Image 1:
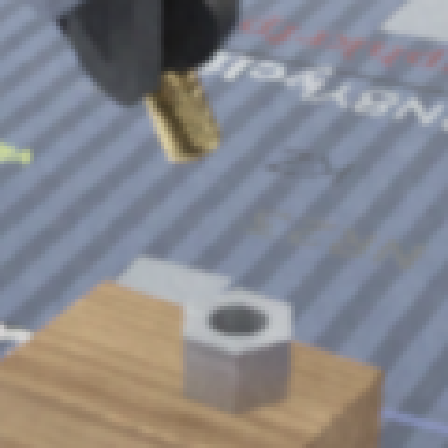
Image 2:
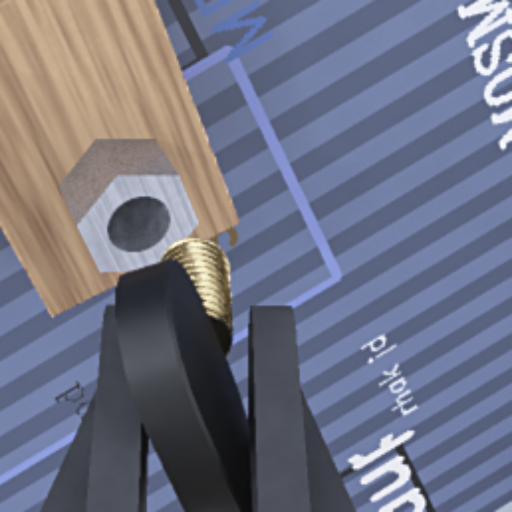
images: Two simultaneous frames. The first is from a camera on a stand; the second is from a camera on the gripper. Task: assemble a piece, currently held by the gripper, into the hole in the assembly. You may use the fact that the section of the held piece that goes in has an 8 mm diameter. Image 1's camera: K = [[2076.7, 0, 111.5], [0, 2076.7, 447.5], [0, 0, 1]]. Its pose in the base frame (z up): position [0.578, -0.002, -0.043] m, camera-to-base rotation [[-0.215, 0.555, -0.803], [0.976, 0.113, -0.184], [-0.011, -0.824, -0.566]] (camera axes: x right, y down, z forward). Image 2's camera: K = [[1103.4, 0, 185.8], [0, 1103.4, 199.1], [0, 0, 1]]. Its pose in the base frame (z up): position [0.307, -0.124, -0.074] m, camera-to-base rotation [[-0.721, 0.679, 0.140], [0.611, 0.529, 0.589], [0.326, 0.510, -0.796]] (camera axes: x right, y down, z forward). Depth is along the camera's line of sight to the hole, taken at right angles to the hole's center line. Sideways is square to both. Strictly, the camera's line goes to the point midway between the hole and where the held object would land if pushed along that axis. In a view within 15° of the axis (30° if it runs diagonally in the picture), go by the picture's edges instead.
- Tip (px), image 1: [194, 145]
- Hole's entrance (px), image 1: [238, 320]
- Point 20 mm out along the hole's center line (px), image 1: [241, 190]
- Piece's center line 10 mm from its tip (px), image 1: [171, 85]
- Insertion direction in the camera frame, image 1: [0.01, 0.82, 0.57]
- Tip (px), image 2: [194, 266]
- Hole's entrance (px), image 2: [139, 224]
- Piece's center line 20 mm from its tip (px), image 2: [192, 376]
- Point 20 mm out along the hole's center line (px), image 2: [188, 314]
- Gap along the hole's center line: 23.2 mm
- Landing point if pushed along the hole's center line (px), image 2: [133, 164]
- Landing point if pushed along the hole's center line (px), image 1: [192, 294]

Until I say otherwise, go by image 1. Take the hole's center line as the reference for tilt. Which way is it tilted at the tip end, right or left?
right

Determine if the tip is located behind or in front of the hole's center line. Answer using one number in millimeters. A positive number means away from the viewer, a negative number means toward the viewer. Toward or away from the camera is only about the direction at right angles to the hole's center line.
+6.8

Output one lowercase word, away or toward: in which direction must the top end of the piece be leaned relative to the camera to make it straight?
away

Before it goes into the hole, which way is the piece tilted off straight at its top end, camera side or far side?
Camera side

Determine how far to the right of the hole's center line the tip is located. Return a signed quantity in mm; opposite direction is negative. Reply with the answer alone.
-6.4

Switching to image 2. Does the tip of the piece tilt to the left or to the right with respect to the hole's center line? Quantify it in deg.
16° right

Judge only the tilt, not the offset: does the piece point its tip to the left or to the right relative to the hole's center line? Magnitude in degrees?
16° right
